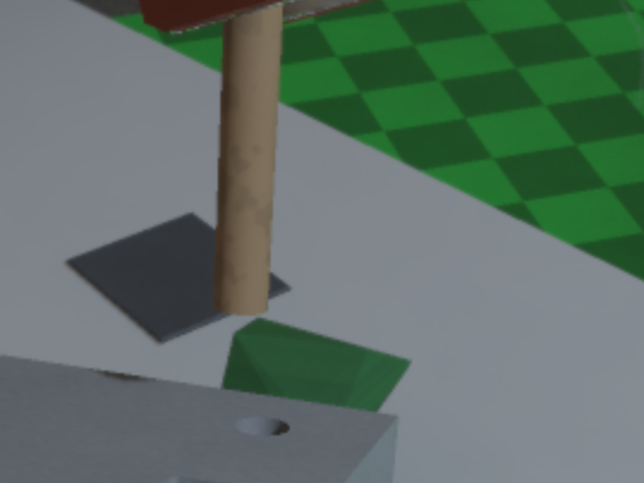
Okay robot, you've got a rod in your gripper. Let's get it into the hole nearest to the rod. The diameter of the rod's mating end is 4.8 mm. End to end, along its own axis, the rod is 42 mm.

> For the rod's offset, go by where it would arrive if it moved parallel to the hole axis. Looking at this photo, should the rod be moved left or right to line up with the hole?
It should be moved right.

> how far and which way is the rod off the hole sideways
2.4 mm left

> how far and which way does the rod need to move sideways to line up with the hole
2.4 mm right

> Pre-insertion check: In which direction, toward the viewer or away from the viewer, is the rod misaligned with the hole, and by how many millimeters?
Away from the viewer, 1.4 mm

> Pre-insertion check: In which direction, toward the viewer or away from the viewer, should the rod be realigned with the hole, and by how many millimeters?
Toward the viewer, 1.4 mm

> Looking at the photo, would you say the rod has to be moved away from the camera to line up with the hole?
No
